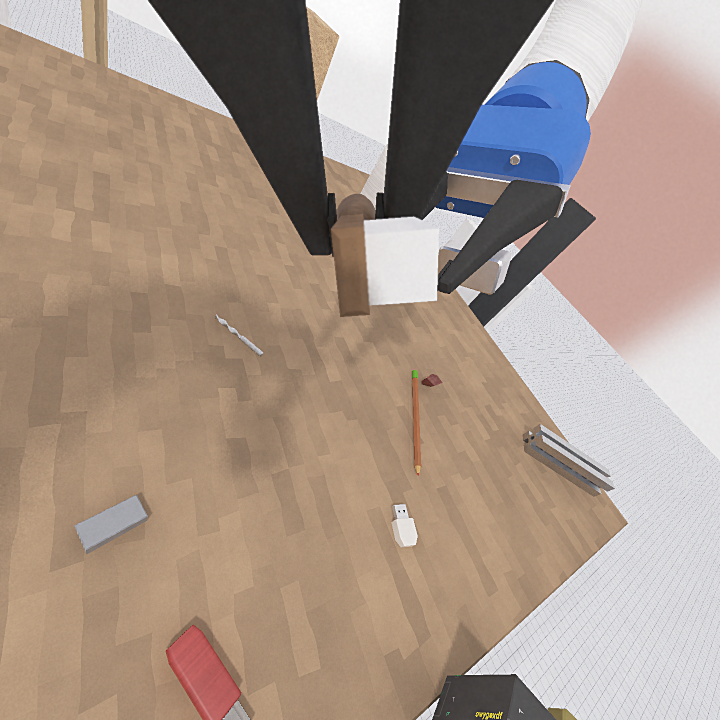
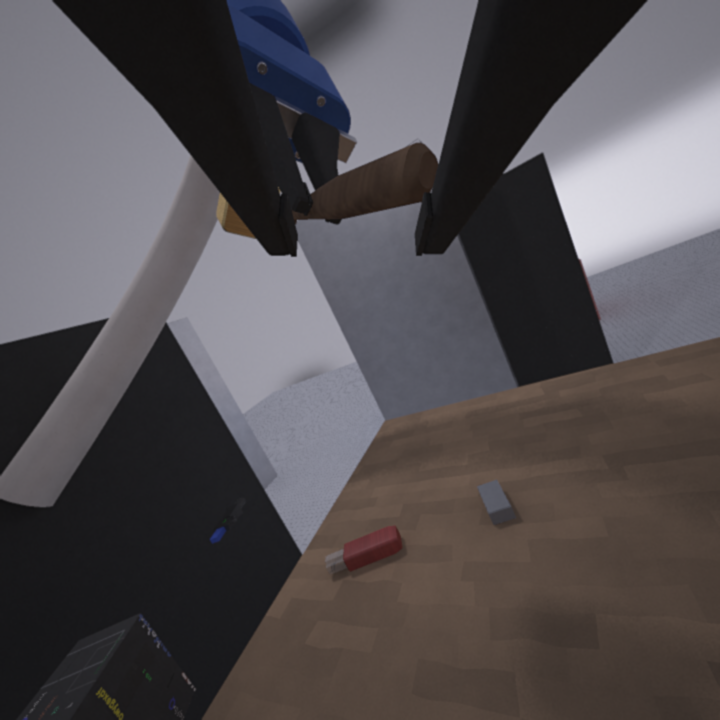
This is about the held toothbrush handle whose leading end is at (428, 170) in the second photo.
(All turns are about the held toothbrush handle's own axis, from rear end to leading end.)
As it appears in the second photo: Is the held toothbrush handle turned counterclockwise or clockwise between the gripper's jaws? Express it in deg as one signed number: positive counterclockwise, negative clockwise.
-4
